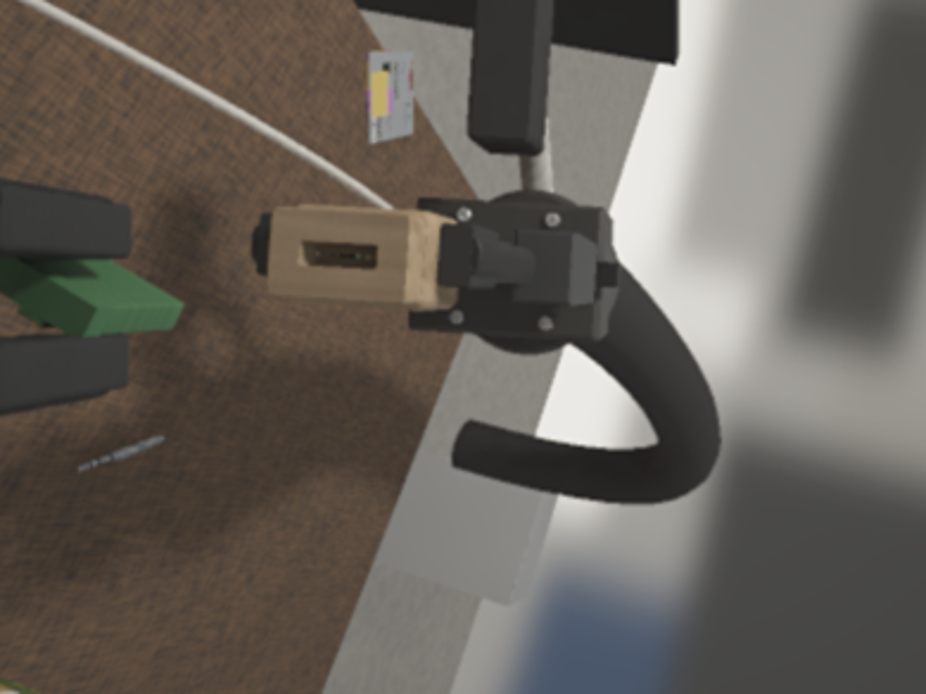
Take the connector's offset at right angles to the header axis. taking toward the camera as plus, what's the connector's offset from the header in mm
-18 mm
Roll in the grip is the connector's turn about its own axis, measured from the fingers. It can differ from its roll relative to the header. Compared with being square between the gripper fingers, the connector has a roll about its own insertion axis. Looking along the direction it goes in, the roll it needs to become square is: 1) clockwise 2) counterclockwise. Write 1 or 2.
2
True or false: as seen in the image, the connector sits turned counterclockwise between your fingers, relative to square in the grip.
False
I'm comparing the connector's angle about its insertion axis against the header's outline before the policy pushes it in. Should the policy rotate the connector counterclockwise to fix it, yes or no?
Yes.
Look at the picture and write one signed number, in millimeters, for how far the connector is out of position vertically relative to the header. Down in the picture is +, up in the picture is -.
+8 mm
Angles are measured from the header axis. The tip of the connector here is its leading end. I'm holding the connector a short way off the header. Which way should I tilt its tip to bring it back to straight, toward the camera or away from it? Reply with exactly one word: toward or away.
away
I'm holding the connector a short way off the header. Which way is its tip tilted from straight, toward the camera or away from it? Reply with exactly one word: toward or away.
toward
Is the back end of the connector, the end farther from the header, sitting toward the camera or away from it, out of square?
Away from it
